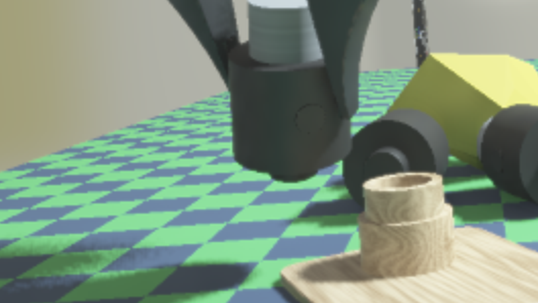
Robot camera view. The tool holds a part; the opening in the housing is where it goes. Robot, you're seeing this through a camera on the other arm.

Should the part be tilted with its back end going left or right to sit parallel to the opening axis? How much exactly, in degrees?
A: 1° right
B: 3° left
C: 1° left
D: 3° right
B
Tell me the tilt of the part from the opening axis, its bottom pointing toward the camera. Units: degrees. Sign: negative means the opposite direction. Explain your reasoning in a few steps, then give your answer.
If it were straight, the part would be seen about 80° from end-on
It's seen about 64° from end-on
Its back end leans 80 - 64 = 16° toward the camera, so its bottom points away from the camera
Answer: -16
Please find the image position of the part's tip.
(293, 171)
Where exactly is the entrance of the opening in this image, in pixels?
(403, 181)
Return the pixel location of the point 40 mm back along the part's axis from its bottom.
(289, 32)
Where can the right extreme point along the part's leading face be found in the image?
(318, 170)
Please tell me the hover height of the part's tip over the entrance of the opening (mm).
2.0 mm
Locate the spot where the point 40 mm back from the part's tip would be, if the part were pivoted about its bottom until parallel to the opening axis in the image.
(284, 27)
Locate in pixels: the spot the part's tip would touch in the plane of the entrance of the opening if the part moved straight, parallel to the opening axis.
(294, 179)
